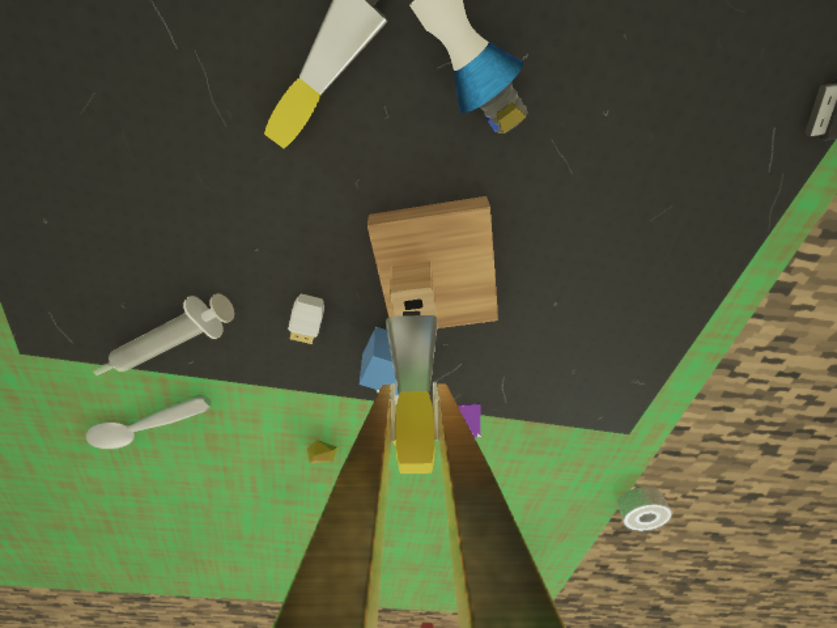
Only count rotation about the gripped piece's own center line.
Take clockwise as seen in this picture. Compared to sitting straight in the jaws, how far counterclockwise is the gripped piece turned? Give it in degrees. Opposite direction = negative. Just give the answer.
0
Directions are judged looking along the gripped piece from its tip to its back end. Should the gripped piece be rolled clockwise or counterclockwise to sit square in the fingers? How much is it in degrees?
0°
